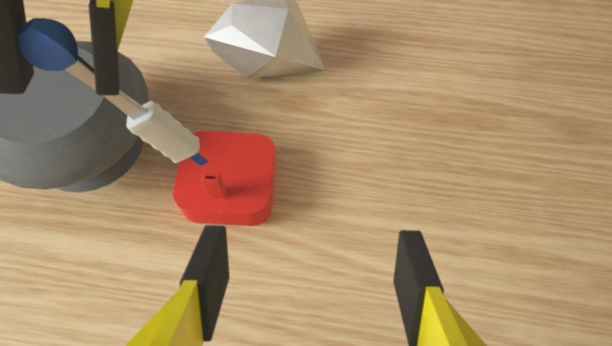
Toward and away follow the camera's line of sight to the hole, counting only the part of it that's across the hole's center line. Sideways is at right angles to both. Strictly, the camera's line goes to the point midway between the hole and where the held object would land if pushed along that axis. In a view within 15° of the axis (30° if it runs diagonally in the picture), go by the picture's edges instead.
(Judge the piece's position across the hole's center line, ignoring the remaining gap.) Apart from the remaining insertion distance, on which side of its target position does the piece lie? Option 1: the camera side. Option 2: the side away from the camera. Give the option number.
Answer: 1

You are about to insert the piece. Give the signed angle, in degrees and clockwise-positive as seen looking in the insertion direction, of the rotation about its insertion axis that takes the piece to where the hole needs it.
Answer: +15°

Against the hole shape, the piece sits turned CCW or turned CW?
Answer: CCW

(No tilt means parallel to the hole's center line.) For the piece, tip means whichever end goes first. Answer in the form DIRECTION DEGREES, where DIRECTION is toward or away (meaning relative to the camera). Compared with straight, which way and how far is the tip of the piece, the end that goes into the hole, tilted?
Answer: toward 15

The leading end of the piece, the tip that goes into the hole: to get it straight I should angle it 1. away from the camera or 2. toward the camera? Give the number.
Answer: 1

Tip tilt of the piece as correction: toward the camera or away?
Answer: As correction, the tip should be tilted 15° away from the camera.

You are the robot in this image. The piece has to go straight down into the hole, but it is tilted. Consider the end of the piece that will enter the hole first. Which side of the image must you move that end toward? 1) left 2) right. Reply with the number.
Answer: 1

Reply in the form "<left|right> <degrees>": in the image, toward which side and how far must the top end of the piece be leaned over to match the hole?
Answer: right 21
